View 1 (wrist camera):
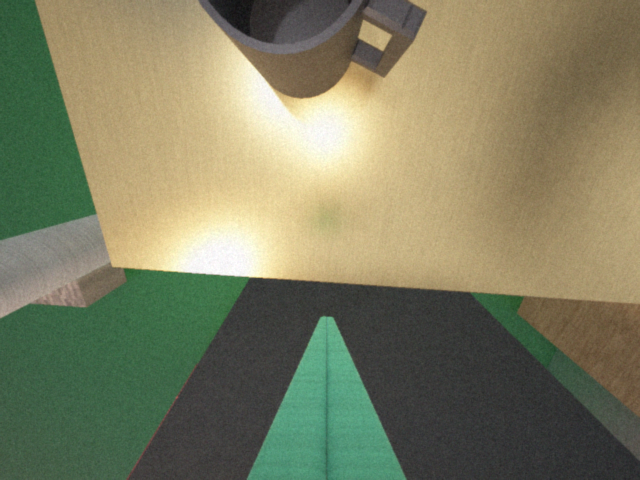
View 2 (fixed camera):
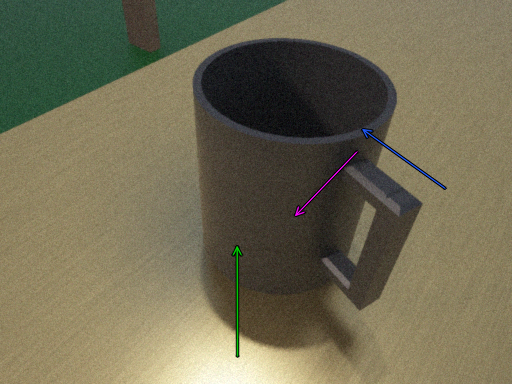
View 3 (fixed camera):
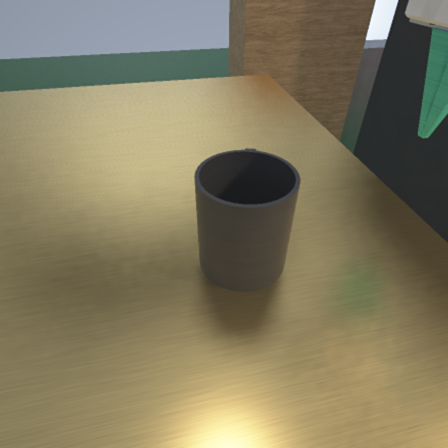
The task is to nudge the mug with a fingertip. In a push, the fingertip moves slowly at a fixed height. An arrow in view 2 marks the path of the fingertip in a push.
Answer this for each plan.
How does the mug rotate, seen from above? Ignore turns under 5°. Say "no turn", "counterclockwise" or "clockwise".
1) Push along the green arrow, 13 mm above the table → clockwise
